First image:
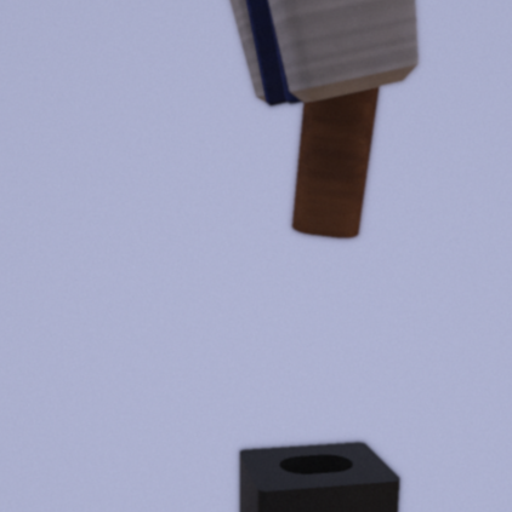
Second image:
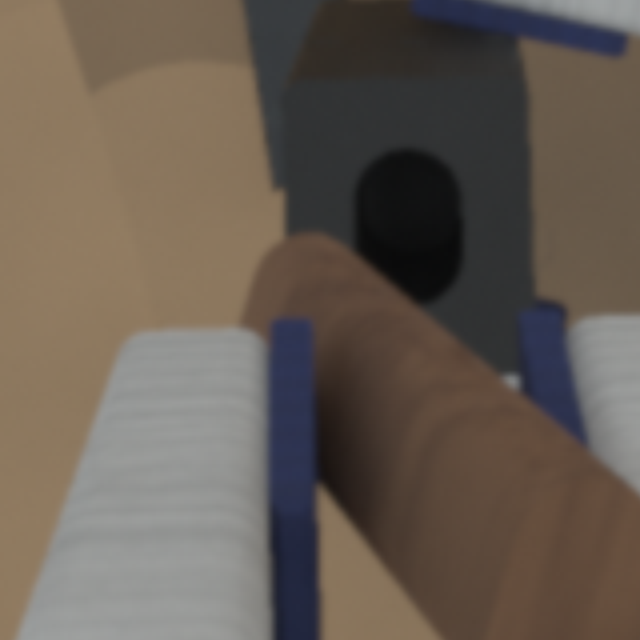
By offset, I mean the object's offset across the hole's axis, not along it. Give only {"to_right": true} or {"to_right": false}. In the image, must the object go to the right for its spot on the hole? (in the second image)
{"to_right": true}
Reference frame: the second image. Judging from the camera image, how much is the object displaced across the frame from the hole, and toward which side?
5.2 mm toward the left
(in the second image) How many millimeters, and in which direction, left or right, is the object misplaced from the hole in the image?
5.2 mm, left
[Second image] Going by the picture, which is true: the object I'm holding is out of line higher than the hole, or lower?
higher
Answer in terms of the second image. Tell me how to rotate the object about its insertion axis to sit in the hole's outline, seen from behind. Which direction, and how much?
Counterclockwise, 19 degrees
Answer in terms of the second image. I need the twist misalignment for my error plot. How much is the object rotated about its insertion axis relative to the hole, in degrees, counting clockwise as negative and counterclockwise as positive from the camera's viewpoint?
-19°
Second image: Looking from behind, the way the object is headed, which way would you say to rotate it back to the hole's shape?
Counterclockwise.
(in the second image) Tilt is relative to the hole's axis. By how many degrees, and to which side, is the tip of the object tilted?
16° to the left
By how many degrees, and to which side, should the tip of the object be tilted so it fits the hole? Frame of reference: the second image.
16° to the right
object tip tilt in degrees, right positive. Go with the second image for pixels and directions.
-16
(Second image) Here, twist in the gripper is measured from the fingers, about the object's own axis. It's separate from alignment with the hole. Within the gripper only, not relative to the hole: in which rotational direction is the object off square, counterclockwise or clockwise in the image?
Clockwise
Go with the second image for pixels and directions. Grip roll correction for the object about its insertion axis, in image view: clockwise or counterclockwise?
counterclockwise
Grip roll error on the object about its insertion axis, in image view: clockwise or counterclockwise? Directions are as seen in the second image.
clockwise
